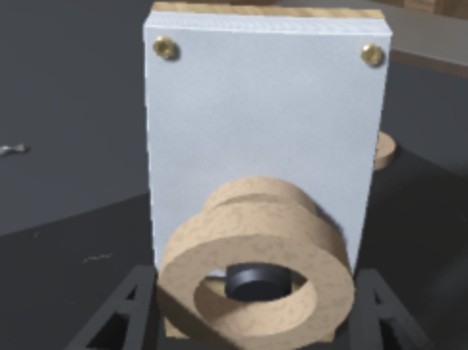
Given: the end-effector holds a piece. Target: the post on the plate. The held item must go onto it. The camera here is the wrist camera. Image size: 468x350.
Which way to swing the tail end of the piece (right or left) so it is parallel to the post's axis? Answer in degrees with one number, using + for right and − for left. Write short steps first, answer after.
Leading end at (255, 268)
10 mm back along its center line: (255, 306)
If it were straight, that would be at (255, 305)
The difference has a component of 0.1 px right
At about 5.67 px/mm, that's 0.1 / 5.67 = 0.0 mm
Its tail end leans asin(0.0 / 10) = 0° that way
Answer: 0
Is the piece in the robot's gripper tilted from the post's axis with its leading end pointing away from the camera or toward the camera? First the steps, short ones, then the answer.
Leading end at (255, 268)
10 mm back along its center line: (255, 306)
If it were straight, that would be at (255, 305)
The difference has a component of 1.3 px away from the camera
At about 3.47 px/mm, that's 1.3 / 3.47 = 0.4 mm
Its tail end leans asin(0.4 / 10) = 2° that way, so its leading end points toward the camera
Answer: toward
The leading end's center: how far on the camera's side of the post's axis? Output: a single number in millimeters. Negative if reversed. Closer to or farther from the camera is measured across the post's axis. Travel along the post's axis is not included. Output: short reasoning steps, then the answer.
Leading end at (255, 268), post at (258, 297)
Gap along the axis ≈ 23.1 mm
Pushed straight on, it lands at (256, 198)
Its miss has a component of 98.5 px toward the camera
Scale that way ≈ 2.88 px/mm
Offset = 98.5 / 2.88 = 34.2 mm
Answer: 34.2
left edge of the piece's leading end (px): (163, 265)
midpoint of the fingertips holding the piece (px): (255, 284)
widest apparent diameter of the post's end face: 53 px
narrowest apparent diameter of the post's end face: 33 px
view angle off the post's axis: 48 degrees
